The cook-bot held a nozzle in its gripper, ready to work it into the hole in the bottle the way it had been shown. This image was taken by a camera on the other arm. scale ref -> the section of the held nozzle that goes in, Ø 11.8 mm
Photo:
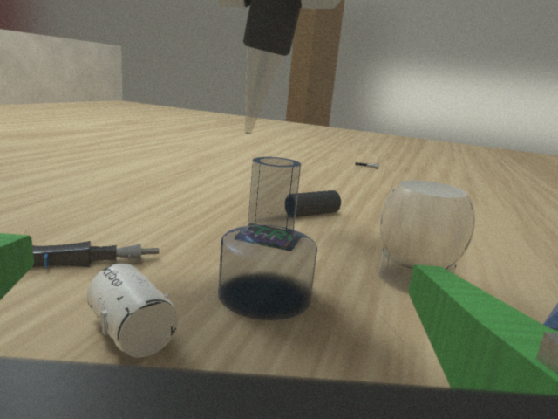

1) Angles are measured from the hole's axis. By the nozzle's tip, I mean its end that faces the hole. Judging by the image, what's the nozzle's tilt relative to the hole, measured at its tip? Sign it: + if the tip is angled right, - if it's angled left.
-8°
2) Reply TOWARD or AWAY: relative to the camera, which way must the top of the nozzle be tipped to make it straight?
AWAY
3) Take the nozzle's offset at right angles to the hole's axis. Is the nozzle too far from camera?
No
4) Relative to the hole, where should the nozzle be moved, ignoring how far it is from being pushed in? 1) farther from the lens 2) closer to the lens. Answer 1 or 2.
1
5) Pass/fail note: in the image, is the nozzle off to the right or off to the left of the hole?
Off to the left
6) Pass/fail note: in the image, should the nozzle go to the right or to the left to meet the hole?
To the right
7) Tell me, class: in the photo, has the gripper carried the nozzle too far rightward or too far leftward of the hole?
It has carried it too far leftward.
